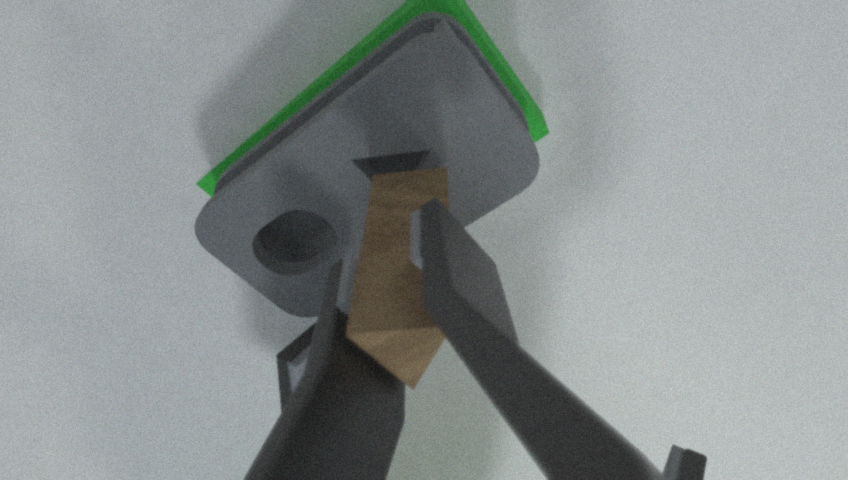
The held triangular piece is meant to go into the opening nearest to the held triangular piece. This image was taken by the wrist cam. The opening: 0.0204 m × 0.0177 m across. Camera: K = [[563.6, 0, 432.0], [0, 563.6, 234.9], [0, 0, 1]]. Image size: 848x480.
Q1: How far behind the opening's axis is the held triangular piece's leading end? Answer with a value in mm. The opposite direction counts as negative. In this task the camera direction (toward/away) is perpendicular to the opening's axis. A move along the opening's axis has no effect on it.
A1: +3.2
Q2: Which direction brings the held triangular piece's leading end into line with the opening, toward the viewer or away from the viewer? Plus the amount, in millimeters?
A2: 3.2 mm toward
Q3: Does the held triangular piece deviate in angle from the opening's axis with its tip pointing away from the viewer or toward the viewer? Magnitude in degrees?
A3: 1° toward
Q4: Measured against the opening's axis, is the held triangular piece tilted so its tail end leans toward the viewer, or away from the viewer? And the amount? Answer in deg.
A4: 1° away
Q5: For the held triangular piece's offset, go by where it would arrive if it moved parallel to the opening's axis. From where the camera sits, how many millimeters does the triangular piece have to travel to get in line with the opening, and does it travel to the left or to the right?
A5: 5.1 mm, to the left
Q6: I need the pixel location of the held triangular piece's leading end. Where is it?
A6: (413, 189)
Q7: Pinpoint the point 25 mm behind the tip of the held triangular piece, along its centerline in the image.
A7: (409, 248)
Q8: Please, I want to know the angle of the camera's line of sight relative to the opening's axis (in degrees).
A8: 30
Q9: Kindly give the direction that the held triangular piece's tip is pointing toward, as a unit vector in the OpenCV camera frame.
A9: [0.00, -0.60, 0.80]
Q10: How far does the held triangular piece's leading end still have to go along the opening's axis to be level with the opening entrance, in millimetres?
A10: 1.3 mm
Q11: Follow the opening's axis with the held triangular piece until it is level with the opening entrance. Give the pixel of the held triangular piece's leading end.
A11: (413, 186)
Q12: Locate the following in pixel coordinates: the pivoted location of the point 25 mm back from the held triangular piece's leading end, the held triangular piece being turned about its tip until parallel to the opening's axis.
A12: (411, 247)
